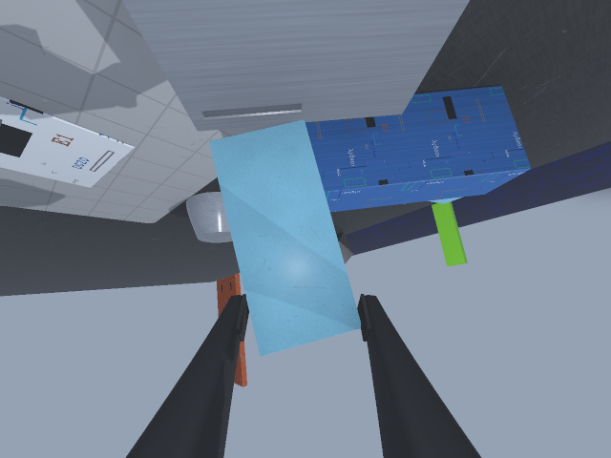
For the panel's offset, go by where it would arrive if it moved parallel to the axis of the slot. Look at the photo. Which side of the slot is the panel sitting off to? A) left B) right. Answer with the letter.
B
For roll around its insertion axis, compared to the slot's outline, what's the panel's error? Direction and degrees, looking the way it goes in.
Counterclockwise 2°
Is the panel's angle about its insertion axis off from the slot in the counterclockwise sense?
Yes.
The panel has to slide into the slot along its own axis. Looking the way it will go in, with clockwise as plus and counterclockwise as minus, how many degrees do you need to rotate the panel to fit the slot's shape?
+2°
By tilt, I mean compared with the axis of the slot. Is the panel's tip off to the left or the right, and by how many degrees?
The left, 8°
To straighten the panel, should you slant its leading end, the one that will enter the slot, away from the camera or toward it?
away
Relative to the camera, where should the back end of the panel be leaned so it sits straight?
Toward the camera
